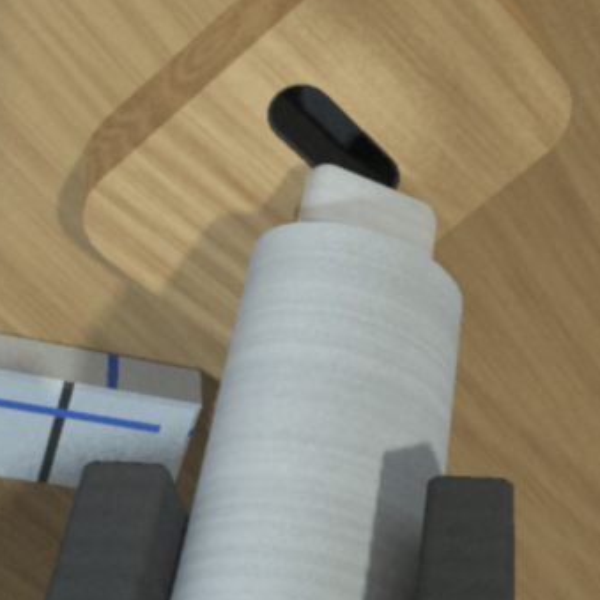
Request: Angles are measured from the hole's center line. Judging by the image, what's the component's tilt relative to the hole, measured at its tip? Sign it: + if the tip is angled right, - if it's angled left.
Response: 17°
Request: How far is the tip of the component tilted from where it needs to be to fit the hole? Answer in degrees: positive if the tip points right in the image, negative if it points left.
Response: +17°
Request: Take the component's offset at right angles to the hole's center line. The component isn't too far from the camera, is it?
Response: Yes, it is.
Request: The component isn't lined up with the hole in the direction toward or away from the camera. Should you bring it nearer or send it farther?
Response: Nearer
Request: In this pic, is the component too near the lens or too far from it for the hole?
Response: Too far
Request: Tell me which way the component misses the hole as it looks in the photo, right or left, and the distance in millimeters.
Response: Right, 2.6 millimeters
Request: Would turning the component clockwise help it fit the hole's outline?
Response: Yes.
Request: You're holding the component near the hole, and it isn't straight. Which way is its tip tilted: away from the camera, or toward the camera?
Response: toward
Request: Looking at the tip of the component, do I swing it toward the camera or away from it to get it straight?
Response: Away
